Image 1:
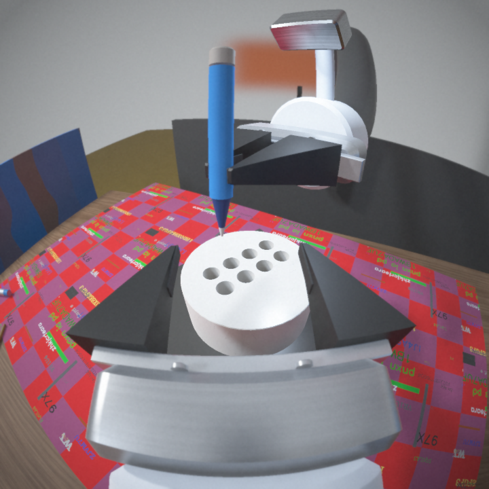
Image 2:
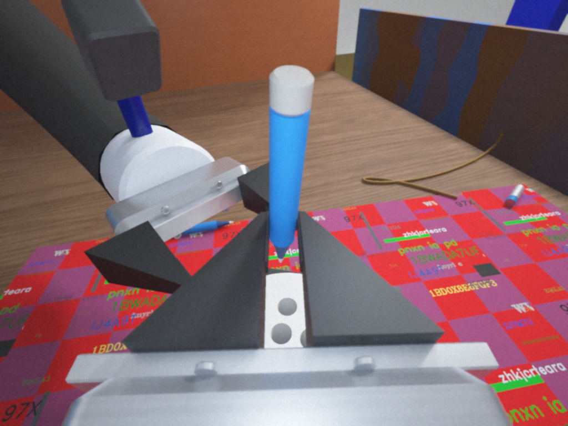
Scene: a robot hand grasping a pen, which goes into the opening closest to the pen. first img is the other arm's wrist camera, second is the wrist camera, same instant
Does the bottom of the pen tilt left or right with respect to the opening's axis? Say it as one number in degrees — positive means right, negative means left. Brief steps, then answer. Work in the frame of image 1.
Bottom at (222, 236)
50 mm back along its center line: (221, 129)
If it were straight, that would be at (215, 131)
The difference has a component of 6.4 px right
At about 2.51 px/mm, that's 6.4 / 2.51 = 2.5 mm
Its upper end leans asin(2.5 / 50) = 3° that way, so its bottom points left
So: -3
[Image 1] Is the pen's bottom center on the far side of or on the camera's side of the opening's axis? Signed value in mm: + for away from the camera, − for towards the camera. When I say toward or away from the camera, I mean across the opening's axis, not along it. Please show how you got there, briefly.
Image 1: bottom at (222, 236), opening at (225, 287)
Image 2: bottom at (280, 261), opening at (287, 306)
Let g be the gap along the axis, d the offset away from image 1's camera, and s the offset to the right in image 1
s ≈ 0.8 mm
In image 1 it looks 24.7 mm out along the axis: 0.67 g + 0.75 d = 24.7
In image 2 it looks 20.1 mm out along the axis: 0.5 g - 0.62 d - 0.6 s = 20.1
Solving: g = 38.9 mm, d = -1.8 mm
So: -1.8
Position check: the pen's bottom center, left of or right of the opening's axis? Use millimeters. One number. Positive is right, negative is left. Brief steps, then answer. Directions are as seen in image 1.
Bottom at (222, 236), opening at (225, 287)
Gap along the axis ≈ 39.0 mm
Pushed straight in, it lands at (226, 289)
Its miss has a component of 1.3 px right
Scale that way ≈ 1.69 px/mm
Offset = 1.3 / 1.69 = 0.8 mm
So: 0.8
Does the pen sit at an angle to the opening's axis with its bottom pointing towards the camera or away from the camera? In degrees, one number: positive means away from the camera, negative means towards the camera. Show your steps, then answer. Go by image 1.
If it were straight, the pen would be seen about 54° from end-on
It's seen about 63° from end-on
Its upper end leans 63 - 54 = 9° away from the camera, so its bottom points towards the camera
So: -9
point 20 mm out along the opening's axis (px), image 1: (222, 263)
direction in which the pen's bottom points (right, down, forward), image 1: [-0.02, 0.88, 0.48]
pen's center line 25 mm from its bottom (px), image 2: (282, 229)
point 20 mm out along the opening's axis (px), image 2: (285, 286)
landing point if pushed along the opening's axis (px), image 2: (284, 305)
